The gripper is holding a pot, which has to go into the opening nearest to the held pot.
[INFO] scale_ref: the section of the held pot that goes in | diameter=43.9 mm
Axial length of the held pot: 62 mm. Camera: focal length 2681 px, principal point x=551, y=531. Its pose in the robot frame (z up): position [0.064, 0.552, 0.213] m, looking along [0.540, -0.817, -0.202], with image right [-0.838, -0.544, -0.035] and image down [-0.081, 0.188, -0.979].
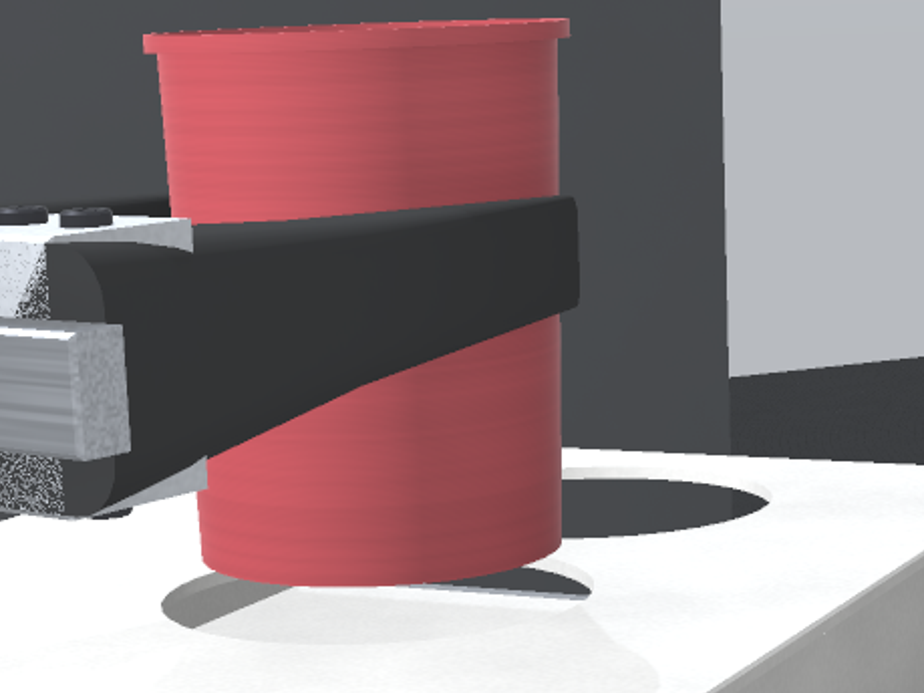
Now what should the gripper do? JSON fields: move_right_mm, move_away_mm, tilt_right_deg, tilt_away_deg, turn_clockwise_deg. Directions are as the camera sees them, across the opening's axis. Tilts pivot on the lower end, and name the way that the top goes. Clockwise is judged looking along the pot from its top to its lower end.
{"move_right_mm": -0.7, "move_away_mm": 3.0, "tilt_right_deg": 0, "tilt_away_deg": 0, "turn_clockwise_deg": 0}

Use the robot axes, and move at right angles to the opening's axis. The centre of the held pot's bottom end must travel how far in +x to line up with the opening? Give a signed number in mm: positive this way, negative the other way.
2.4

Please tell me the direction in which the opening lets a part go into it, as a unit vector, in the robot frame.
[0.00, 0.00, -1.00]

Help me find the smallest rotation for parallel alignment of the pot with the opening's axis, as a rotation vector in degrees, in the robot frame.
[0, 0, 0]

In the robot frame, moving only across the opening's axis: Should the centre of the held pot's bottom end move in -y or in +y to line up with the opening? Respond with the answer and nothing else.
-y

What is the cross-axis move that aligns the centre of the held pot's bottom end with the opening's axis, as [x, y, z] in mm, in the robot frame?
[2.4, -1.9, 0.0]

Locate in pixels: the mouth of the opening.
x=378, y=591

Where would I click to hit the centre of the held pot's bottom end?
x=382, y=547

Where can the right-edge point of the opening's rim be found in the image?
x=593, y=580

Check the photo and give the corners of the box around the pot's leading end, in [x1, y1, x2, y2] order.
[202, 511, 561, 587]

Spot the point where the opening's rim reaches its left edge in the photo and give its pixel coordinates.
x=161, y=602

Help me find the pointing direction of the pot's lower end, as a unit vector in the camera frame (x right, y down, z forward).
[0.04, 0.98, 0.20]

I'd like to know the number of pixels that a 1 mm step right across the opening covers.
8.1

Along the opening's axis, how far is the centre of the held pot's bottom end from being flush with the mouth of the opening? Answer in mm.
6.2 mm

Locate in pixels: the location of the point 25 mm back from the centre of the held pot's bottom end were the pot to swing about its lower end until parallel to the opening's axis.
x=372, y=343

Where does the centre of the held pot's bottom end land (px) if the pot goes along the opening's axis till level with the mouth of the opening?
x=385, y=596
